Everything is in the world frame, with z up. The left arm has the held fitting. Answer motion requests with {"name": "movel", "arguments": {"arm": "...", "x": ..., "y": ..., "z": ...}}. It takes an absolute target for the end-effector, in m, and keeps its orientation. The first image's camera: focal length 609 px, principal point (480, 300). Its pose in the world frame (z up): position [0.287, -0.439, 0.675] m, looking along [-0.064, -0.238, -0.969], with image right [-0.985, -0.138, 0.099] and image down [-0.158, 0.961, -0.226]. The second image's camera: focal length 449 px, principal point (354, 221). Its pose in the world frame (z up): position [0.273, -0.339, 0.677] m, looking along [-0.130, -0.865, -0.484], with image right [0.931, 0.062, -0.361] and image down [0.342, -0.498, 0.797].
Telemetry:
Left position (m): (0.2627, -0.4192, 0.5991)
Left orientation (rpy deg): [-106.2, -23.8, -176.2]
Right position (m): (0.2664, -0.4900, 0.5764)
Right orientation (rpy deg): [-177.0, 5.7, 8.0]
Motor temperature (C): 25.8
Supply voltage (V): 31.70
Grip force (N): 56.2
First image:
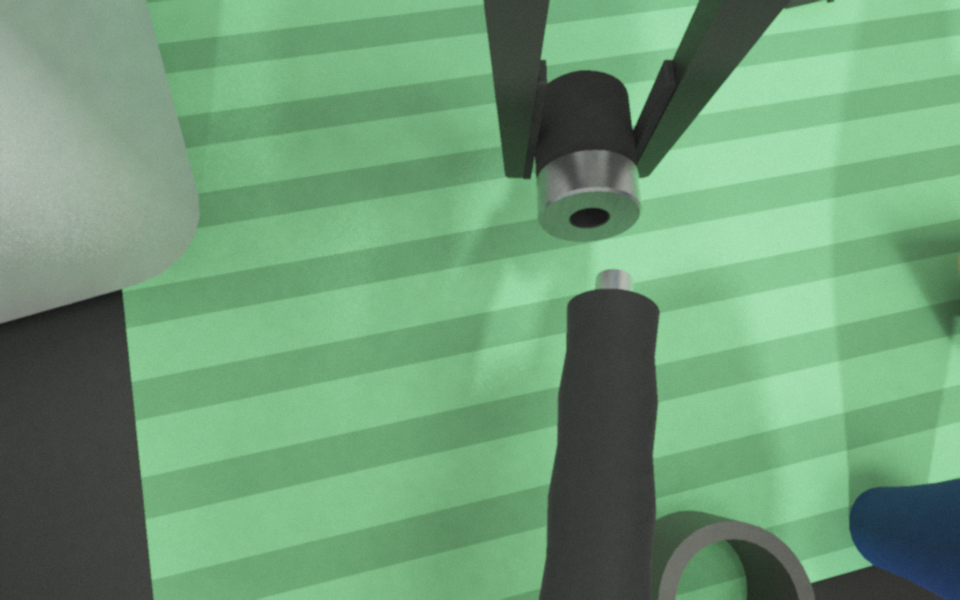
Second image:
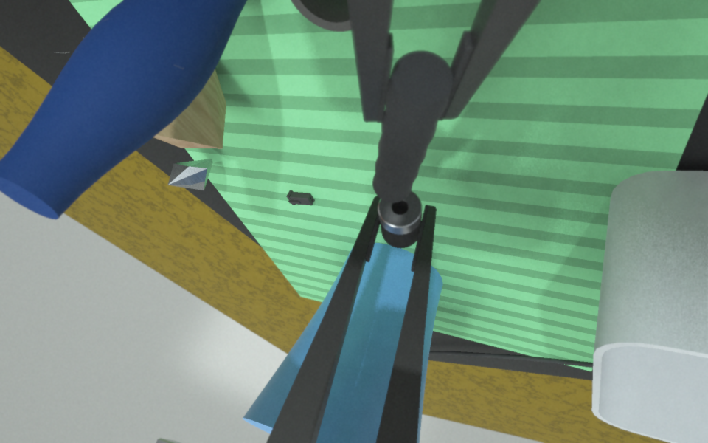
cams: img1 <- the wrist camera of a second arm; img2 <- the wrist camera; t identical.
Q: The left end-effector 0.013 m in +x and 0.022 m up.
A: {"name": "movel", "arguments": {"arm": "left", "x": 0.2757, "y": -0.4192, "z": 0.6211}}
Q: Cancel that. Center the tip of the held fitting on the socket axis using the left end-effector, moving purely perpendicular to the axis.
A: {"name": "movel", "arguments": {"arm": "left", "x": 0.2663, "y": -0.4190, "z": 0.6005}}
